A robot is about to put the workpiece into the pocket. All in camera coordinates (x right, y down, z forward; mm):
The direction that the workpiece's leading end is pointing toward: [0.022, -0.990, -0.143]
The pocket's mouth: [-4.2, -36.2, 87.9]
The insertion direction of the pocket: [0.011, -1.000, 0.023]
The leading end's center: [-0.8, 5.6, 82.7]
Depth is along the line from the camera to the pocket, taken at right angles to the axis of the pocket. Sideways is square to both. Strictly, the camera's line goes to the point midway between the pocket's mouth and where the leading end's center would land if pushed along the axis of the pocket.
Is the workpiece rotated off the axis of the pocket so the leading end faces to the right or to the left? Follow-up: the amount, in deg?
0°

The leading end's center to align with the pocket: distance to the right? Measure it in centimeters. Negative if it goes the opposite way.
-0.37

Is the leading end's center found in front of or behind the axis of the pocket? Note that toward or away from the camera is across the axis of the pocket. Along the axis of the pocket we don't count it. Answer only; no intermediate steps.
in front

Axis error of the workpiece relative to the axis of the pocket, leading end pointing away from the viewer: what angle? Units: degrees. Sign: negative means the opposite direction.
-10
